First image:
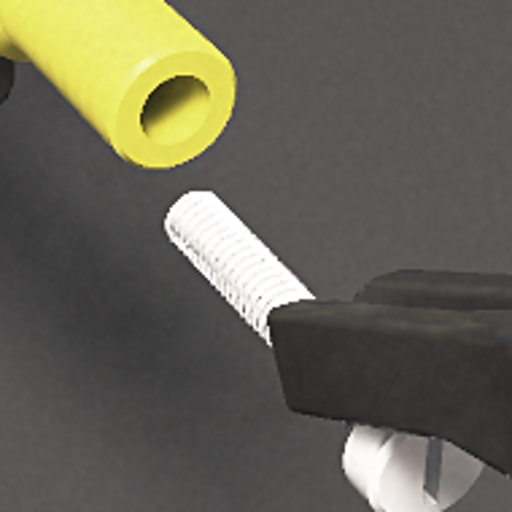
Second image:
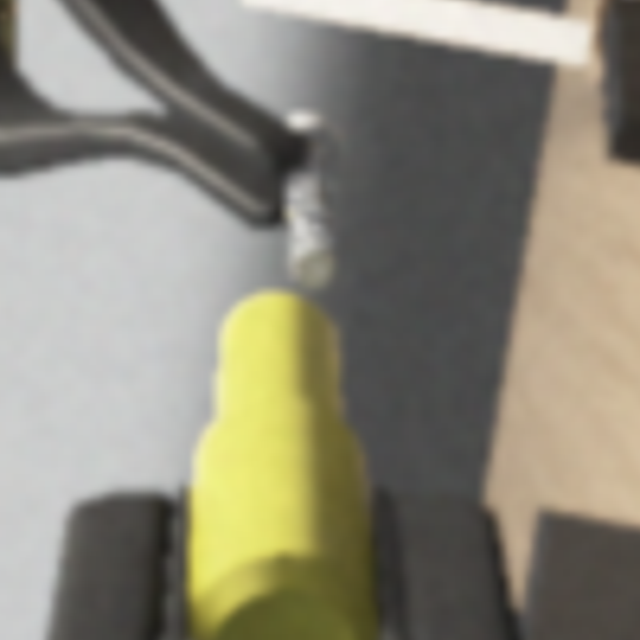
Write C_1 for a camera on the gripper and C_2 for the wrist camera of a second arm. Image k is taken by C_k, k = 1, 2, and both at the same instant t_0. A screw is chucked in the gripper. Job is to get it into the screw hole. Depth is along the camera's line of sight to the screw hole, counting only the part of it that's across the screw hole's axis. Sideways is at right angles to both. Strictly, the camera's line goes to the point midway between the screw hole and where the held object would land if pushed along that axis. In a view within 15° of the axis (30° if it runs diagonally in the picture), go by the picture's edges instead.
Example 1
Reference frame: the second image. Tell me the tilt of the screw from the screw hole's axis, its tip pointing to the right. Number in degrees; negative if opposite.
0.0

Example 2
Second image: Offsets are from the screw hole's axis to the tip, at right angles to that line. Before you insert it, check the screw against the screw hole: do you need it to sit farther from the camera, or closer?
Farther

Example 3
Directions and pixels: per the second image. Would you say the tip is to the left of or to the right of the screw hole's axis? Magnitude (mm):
2.9 mm right

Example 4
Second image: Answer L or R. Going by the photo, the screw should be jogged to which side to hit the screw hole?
L

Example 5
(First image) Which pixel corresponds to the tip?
(191, 216)

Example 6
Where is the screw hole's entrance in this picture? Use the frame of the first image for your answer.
(175, 109)

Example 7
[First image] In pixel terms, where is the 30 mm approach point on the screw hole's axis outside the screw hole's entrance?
(436, 364)

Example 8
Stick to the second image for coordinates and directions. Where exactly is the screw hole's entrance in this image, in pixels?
(280, 343)

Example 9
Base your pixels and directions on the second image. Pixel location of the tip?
(312, 268)

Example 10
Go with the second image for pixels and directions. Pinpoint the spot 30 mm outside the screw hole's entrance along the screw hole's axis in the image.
(278, 193)

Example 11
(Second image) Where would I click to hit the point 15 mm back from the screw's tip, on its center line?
(309, 196)

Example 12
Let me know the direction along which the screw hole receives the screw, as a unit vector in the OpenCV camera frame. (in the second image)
[-0.01, 0.26, -0.97]

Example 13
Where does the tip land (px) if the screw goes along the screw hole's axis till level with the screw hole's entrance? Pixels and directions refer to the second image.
(314, 311)

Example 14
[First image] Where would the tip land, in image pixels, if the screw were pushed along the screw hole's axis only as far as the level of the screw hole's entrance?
(134, 156)

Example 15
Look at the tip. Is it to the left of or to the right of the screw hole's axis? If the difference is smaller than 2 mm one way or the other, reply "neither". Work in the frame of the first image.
Left

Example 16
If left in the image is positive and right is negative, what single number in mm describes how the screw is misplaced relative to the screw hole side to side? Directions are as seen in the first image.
+4.1 mm

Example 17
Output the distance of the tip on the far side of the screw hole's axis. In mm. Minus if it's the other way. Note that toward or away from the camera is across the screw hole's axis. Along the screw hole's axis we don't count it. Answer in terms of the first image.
0.5
